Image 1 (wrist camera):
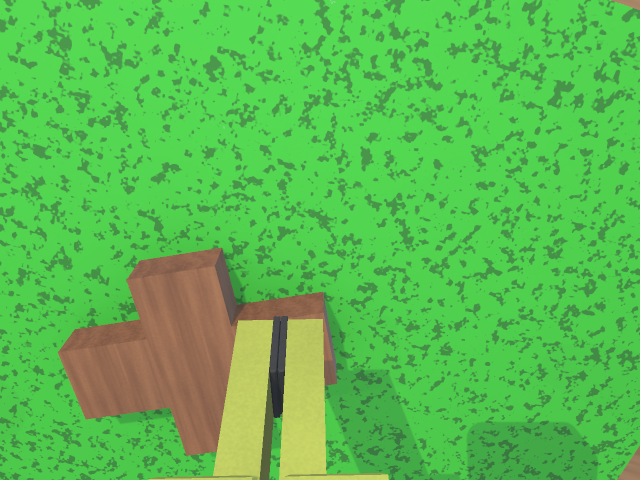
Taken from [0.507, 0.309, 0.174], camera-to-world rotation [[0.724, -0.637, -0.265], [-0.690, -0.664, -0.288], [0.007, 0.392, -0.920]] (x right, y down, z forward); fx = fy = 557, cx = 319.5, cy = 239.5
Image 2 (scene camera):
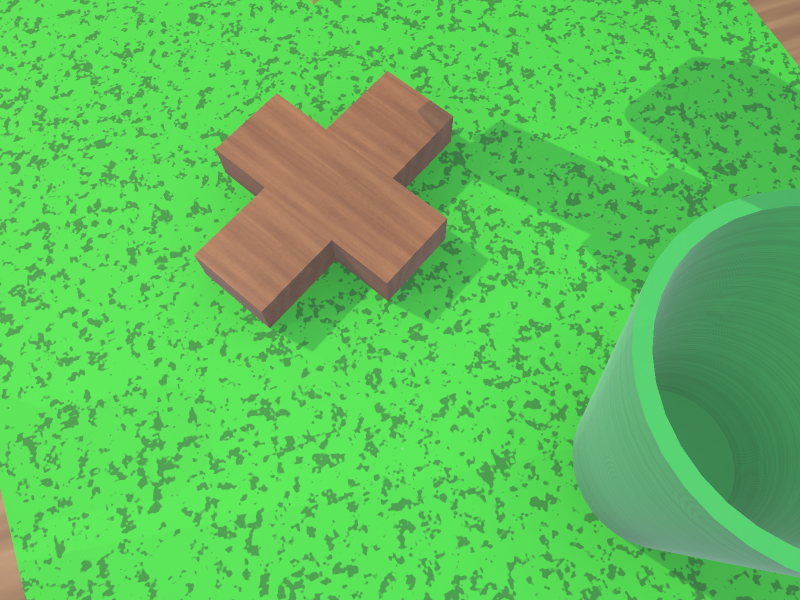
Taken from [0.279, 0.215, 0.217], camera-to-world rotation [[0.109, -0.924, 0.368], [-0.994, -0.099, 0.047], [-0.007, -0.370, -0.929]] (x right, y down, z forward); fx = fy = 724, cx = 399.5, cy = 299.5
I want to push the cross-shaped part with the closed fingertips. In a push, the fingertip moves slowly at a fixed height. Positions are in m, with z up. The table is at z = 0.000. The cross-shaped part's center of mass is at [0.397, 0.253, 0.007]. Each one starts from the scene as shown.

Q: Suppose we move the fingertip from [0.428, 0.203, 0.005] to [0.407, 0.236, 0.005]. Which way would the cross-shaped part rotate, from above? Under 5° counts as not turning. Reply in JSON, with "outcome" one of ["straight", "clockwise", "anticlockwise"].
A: {"outcome": "anticlockwise"}

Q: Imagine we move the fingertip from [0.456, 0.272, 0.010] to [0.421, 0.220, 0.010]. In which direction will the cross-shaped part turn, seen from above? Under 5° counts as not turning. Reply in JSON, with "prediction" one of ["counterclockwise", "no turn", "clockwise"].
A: {"prediction": "clockwise"}

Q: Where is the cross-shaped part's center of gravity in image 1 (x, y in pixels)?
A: [203, 356]

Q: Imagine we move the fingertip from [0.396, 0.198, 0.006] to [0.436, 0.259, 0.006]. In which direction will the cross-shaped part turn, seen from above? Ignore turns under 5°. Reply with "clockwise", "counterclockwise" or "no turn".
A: counterclockwise

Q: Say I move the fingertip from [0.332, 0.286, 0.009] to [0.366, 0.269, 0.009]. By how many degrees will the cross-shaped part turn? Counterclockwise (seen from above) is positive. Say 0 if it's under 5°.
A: 0
